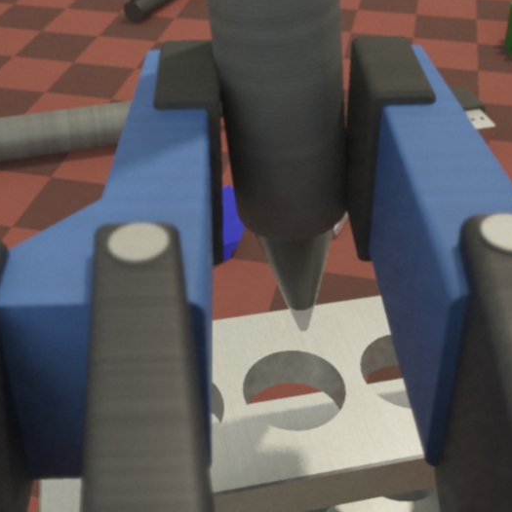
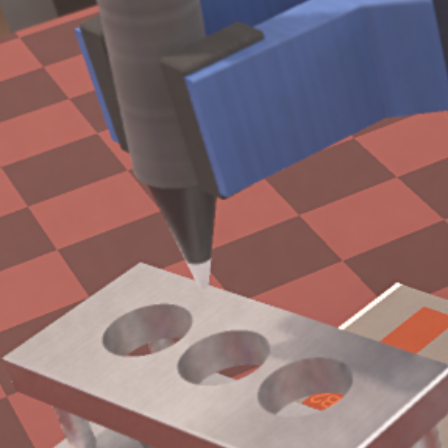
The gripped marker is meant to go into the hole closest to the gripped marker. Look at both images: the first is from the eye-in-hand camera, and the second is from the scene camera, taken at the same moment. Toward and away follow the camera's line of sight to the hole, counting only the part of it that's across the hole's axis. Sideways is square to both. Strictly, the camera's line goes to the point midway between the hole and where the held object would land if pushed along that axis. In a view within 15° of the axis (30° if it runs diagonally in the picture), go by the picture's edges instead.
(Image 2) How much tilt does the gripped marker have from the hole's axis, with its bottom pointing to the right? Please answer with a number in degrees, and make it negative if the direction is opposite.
-6
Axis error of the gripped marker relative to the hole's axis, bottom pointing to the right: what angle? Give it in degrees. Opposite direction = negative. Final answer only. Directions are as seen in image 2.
-6
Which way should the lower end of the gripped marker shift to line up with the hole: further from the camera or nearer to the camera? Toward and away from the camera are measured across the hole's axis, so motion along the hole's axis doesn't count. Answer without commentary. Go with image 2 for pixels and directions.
Nearer
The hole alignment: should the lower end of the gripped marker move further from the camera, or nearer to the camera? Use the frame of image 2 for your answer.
Nearer
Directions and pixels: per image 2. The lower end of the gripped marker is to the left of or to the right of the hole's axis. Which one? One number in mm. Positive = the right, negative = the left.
0.5
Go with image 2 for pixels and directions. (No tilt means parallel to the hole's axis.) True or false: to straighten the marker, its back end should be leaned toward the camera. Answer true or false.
false
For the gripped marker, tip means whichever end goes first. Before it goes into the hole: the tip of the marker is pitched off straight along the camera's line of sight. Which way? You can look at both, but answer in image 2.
Away from the lens
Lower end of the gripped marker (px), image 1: x=303, y=327
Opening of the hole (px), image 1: x=294, y=388
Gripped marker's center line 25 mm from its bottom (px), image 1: x=291, y=201
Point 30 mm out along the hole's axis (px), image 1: x=299, y=242
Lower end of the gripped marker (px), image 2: x=203, y=286
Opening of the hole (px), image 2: x=223, y=357
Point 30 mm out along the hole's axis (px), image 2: x=176, y=214
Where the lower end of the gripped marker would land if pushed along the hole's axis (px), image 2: x=225, y=352
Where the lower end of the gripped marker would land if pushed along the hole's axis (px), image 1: x=300, y=393
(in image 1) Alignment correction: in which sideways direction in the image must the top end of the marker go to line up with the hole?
Right
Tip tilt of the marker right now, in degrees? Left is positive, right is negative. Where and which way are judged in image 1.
-5°
